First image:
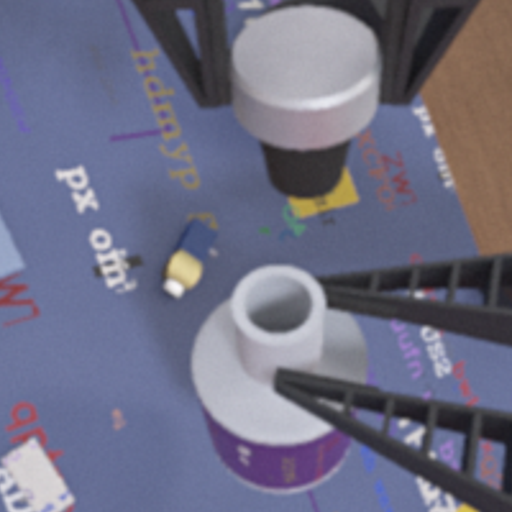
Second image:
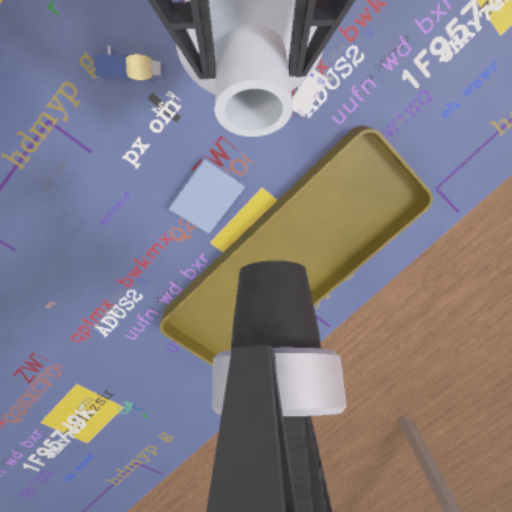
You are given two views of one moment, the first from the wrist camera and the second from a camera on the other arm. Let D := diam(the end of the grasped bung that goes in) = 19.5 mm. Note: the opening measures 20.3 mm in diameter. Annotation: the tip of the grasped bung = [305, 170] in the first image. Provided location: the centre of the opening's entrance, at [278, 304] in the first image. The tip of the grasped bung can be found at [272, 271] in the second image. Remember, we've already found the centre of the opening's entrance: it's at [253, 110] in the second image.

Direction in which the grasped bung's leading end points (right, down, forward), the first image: [0.04, 0.51, 0.86]
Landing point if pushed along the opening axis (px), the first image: [301, 316]
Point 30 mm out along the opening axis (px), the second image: [257, 183]
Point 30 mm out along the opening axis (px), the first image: [276, 242]

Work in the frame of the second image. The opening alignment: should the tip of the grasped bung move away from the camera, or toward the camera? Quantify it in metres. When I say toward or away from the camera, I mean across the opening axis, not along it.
Away, 0.0074 m

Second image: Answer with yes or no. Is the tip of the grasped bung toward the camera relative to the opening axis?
Yes
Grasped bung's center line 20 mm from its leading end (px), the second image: [276, 361]
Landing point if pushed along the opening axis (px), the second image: [261, 94]

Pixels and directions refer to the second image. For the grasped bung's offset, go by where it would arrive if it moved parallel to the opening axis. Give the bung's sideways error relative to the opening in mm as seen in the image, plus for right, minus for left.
+2.8 mm

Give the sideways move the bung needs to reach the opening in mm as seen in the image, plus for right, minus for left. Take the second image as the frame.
-2.8 mm
